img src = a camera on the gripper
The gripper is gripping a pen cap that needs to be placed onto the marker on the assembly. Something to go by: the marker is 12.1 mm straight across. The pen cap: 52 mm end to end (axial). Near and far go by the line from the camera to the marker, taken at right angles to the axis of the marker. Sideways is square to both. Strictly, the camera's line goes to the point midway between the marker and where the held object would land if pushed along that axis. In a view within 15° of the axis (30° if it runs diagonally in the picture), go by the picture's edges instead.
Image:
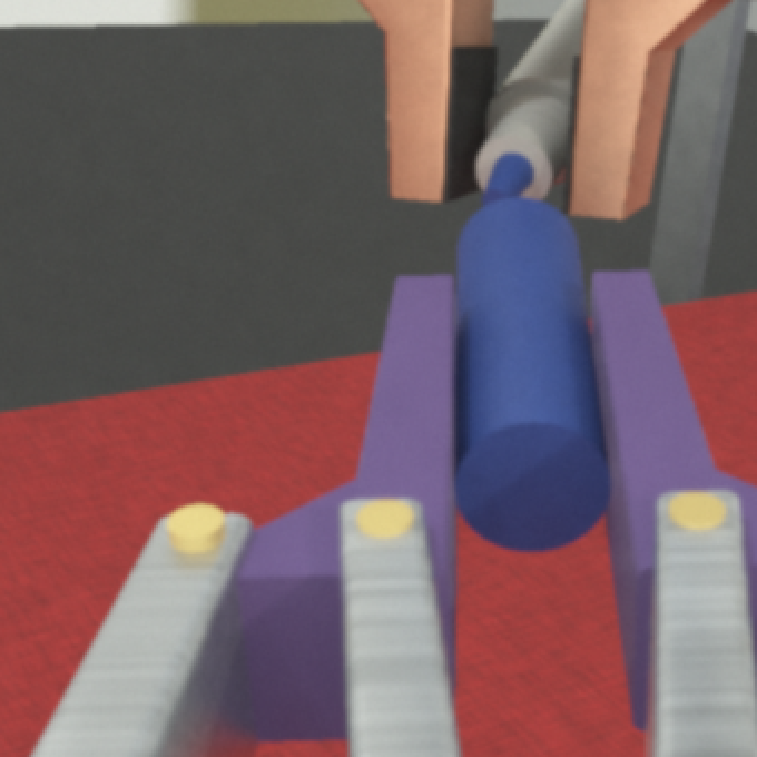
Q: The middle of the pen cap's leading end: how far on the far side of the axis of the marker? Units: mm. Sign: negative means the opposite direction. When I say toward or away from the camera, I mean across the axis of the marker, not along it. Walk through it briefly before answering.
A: Leading end at [517, 252], marker at [495, 201]
Gap along the axis ≈ 16.0 mm
Pushed straight on, it lands at [546, 201]
Its miss has a component of 26.7 px nearer to the camera
Scale that way ≈ 6.74 px/mm
Offset = 26.7 / 6.74 = 4.0 mm
Answer: -4.0
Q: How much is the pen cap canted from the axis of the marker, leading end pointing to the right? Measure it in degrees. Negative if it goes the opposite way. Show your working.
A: Leading end at [517, 252]
50 mm back along its center line: [532, 475]
If it were straight, that would be at [397, 465]
The difference has a component of 119.9 px to the right
At about 10.29 px/mm, that's 119.9 / 10.29 = 11.7 mm
Its rear end leans asin(11.7 / 50) = 14° that way, so its leading end points to the left
Answer: -14
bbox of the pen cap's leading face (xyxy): [457, 196, 577, 305]
